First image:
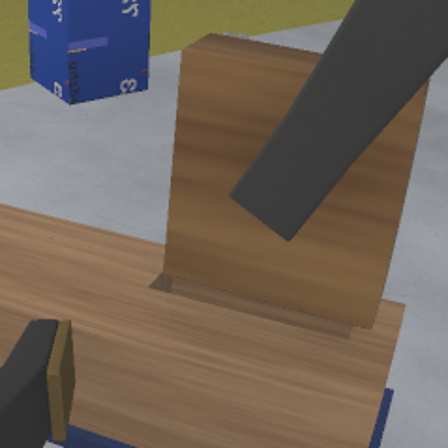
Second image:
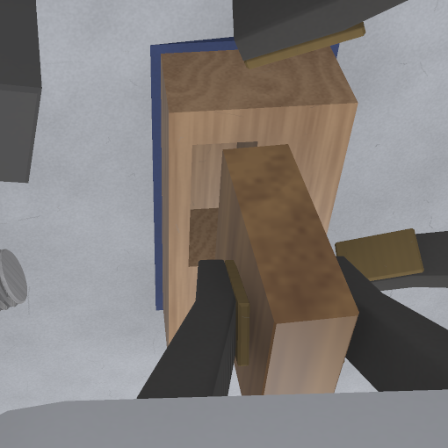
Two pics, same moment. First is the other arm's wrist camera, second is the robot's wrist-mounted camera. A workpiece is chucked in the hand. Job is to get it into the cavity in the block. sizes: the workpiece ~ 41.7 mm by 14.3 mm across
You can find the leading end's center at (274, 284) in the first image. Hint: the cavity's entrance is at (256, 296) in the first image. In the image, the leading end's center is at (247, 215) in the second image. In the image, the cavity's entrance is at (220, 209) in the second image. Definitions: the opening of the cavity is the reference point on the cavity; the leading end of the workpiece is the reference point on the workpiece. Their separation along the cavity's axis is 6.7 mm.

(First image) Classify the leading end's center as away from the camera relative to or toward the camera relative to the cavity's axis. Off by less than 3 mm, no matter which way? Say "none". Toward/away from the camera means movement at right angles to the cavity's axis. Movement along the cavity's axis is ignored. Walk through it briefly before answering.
The first image: leading end at (274, 284), cavity at (256, 296)
The second image: leading end at (247, 215), cavity at (220, 209)
Let g be the gap along the axis, d the offset away from the first image's camera, and s the offset to the right in the first image
s ≈ 3.3 mm
In the first image it looks 2.9 mm out along the axis: 0.87 g + 0.49 d - 0.01 s = 2.9
In the second image it looks 6.0 mm across the axis (right is positive): -1.0 d - 0.01 s = 6.0
Solving: g = 6.8 mm, d = -6.0 mm
So: Toward
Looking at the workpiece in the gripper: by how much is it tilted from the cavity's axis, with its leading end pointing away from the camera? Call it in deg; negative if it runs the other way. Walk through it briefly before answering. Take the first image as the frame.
If it were straight, the workpiece would be seen about 62° from end-on
It's seen about 59° from end-on
Its back end leans 62 - 59 = 3° toward the camera, so its leading end points away from the camera
So: 3
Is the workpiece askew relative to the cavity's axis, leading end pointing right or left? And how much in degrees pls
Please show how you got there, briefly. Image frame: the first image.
Leading end at (274, 284)
30 mm back along its center line: (297, 143)
If it were straight, that would be at (296, 140)
The difference has a component of 1.0 px right
At about 5.54 px/mm, that's 1.0 / 5.54 = 0.2 mm
Its back end leans asin(0.2 / 30) = 0° that way
So: 0 degrees
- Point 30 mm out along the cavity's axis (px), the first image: (275, 161)
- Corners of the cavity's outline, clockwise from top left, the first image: (174, 258), (361, 305), (348, 340), (147, 287)
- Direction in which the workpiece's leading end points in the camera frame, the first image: [-0.07, 0.88, 0.47]
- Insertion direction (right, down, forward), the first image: [-0.07, 0.90, 0.43]
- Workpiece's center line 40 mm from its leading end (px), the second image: (292, 361)
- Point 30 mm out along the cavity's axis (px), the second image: (239, 308)
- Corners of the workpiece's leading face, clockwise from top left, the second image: (222, 148), (287, 143), (268, 270), (213, 275)
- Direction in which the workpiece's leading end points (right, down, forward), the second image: [-0.11, -0.66, 0.74]
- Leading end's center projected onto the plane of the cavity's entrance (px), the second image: (242, 195)
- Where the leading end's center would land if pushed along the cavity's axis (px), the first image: (269, 314)
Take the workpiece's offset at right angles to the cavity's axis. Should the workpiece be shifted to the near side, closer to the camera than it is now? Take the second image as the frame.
No
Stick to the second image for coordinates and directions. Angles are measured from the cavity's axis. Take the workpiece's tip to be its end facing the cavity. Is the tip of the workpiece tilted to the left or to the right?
The tip is tilted to the left.
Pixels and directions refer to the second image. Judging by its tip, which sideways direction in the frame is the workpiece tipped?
Left
